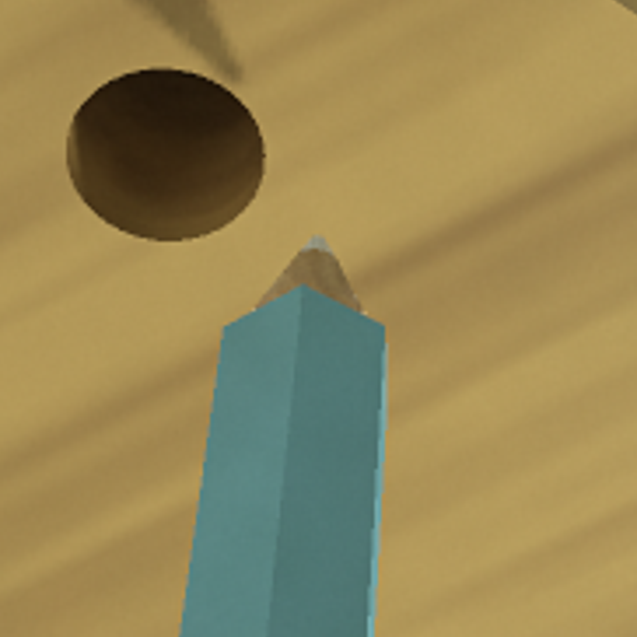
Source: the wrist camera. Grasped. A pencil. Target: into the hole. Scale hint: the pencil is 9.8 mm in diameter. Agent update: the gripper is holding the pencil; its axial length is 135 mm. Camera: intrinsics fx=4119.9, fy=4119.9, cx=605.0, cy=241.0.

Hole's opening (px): [165, 155]
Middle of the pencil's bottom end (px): [317, 243]
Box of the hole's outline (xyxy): [65, 69, 264, 240]
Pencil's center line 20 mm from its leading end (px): [302, 403]
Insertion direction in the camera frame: [-0.02, -0.51, 0.86]
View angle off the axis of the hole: 30 degrees
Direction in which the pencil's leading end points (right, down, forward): [-0.02, -0.41, 0.91]
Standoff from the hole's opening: 7 mm
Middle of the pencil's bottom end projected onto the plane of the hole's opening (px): [322, 179]
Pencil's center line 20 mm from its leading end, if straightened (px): [302, 440]

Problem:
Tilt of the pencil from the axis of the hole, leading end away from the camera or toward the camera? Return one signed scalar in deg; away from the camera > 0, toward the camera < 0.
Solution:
6

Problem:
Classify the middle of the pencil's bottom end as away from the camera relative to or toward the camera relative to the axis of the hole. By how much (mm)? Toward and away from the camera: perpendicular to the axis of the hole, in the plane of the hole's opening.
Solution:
0 mm

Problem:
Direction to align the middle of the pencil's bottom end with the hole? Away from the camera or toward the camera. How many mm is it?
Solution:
0 mm

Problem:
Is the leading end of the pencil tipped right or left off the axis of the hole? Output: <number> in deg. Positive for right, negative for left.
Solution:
1
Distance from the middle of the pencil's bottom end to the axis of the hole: 9 mm
